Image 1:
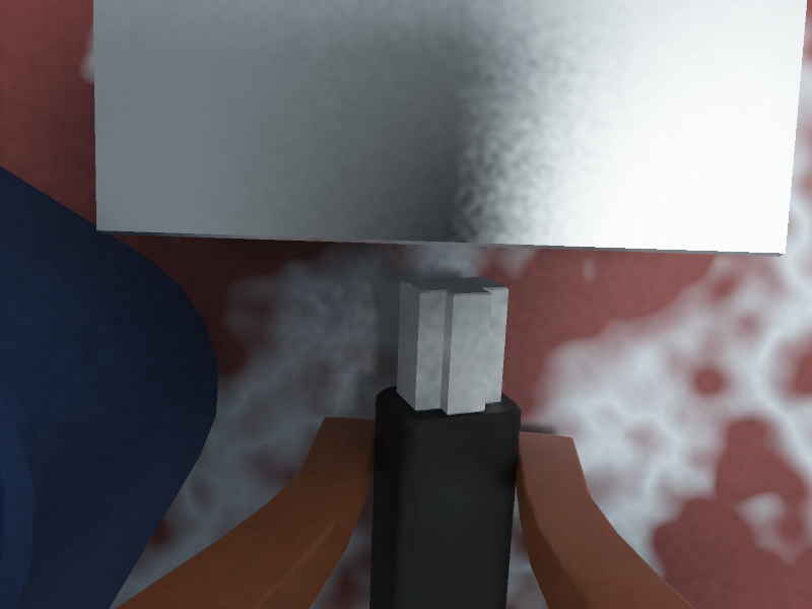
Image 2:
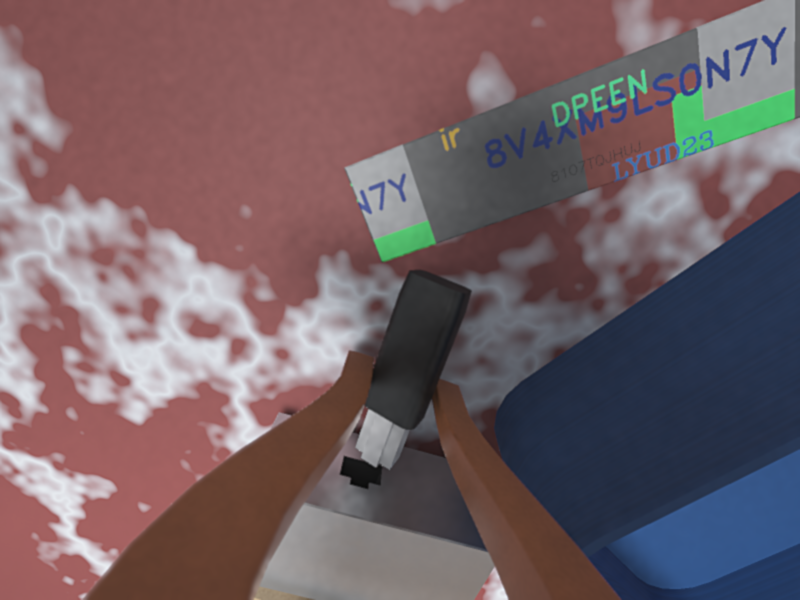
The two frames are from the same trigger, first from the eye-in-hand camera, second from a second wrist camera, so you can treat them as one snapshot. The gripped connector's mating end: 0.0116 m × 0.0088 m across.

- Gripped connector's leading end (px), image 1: [454, 283]
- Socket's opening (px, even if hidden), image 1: [480, 242]
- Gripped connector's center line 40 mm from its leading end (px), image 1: [438, 572]
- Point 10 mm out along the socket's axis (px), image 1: [476, 325]
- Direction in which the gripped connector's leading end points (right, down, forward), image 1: [0.04, -0.97, -0.24]
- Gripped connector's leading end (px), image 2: [377, 453]
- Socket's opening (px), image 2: [361, 470]
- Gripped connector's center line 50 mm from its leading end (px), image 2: [435, 295]
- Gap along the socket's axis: 0.0052 m
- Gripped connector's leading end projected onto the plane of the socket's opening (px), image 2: [372, 466]
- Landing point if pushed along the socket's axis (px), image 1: [455, 240]

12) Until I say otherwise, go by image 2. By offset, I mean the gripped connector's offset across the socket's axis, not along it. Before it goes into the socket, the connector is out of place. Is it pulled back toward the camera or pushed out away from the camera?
Pushed out

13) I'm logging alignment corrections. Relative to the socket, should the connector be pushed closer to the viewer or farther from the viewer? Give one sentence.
It should be pushed closer to the viewer.

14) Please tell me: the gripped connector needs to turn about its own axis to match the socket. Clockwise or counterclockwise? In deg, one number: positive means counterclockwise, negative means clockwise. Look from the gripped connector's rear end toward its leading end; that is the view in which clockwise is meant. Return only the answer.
25

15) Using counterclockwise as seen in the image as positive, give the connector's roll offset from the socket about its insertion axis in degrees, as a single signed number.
-25

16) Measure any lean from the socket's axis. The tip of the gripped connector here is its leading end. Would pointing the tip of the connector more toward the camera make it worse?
Yes

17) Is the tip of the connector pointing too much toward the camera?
Yes

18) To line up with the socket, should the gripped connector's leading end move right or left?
Left

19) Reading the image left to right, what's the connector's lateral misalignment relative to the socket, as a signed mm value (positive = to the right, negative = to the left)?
+2.5 mm

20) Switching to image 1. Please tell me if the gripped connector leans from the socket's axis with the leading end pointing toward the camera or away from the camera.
Toward
